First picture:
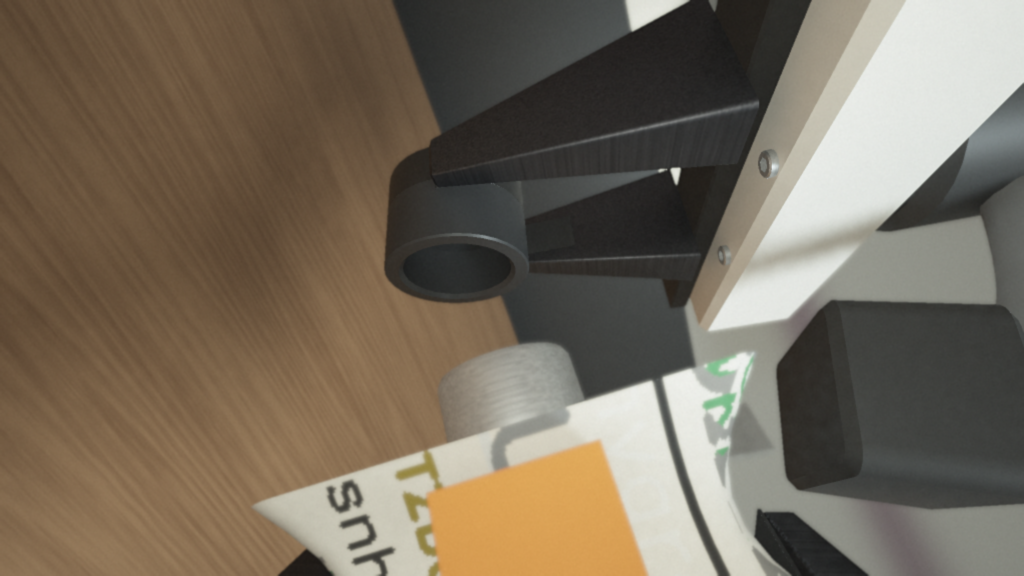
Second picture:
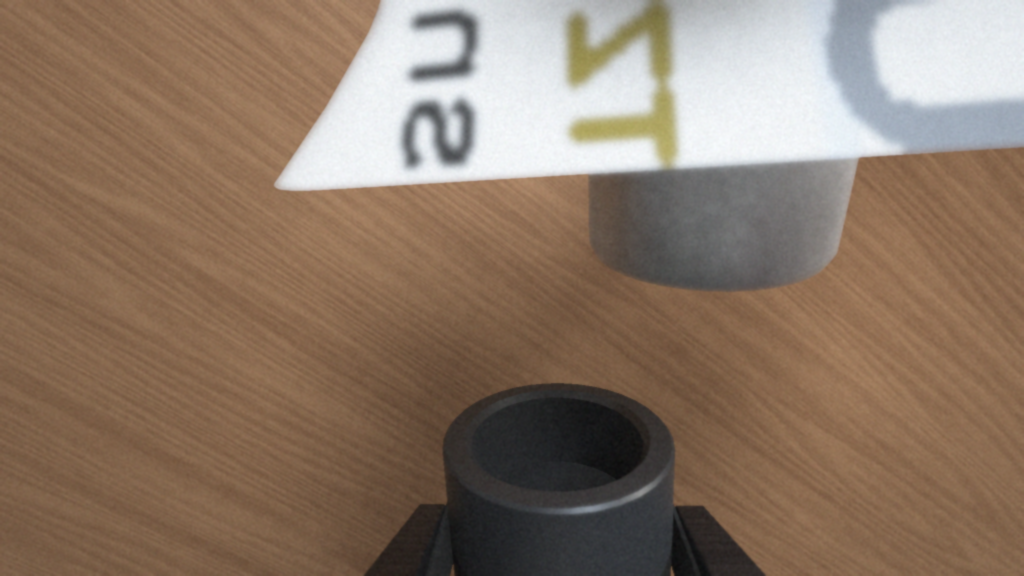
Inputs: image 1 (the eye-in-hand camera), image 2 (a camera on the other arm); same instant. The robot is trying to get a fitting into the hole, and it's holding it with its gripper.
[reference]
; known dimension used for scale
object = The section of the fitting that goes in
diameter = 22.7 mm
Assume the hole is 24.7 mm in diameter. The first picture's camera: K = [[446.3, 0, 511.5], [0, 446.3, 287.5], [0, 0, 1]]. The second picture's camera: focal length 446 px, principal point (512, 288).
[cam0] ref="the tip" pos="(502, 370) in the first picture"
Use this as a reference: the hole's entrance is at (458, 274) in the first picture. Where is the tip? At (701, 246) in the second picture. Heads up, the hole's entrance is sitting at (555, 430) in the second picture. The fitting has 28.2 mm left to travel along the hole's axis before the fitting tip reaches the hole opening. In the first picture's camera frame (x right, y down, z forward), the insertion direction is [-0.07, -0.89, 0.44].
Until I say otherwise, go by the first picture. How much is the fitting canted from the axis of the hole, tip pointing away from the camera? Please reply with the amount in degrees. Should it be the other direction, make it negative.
2
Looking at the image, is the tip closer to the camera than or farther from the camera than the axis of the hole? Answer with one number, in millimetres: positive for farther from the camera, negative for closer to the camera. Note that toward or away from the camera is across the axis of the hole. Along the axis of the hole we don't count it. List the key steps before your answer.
The first picture: tip at (502, 370), hole at (458, 274)
The second picture: tip at (701, 246), hole at (555, 430)
Let g be the gap along the axis, d the offset away from the first picture's camera, and s the offset to the right in the first picture
s ≈ 8.0 mm
In the first picture it looks 16.2 mm out along the axis: 0.88 g + 0.47 d - 0.02 s = 16.2
In the second picture it looks 15.6 mm across the axis (right is positive): -0.97 d - 0.24 s = 15.6
Solving: g = 28.2 mm, d = -18.1 mm
Final answer: -18.1
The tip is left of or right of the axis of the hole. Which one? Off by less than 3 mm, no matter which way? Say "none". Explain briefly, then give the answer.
Tip at (502, 370), hole at (458, 274)
Gap along the axis ≈ 28.2 mm
Pushed straight in, it lands at (494, 229)
Its miss has a component of 37.5 px right
Scale that way ≈ 4.71 px/mm
Offset = 37.5 / 4.71 = 8.0 mm
Final answer: Right
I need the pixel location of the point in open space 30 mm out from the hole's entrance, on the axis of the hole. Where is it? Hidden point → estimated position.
(460, 405)
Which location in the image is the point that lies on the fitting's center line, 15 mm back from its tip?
(528, 461)
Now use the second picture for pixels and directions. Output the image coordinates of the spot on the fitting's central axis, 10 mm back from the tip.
(710, 145)
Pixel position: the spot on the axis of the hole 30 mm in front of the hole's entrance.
(548, 225)
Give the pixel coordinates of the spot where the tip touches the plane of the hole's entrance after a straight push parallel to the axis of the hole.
(690, 485)
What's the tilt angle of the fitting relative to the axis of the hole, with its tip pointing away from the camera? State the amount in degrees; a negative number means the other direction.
12
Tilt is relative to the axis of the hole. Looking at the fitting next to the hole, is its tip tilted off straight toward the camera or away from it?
Its tip is tilted off away from the camera.
